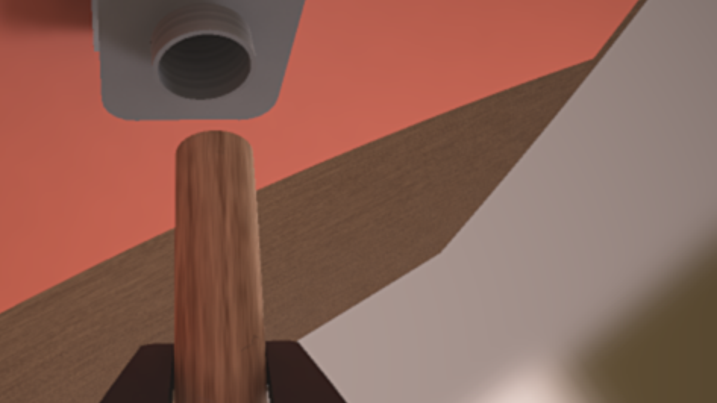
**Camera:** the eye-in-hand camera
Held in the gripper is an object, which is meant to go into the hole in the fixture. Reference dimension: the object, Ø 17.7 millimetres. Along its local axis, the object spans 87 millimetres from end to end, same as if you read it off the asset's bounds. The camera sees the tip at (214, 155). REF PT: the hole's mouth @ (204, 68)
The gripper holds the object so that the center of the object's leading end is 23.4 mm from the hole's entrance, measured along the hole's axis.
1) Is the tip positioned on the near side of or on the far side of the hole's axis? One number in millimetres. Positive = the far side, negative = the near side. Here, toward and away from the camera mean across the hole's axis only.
5

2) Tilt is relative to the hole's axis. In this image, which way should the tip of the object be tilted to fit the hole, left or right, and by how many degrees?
Left, 4 degrees
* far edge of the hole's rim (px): (208, 99)
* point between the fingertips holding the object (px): (219, 348)
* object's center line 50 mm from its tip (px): (220, 361)
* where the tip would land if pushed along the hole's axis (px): (205, 83)
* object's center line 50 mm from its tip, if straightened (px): (238, 360)
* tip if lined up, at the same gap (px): (213, 140)
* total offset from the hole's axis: 5 mm
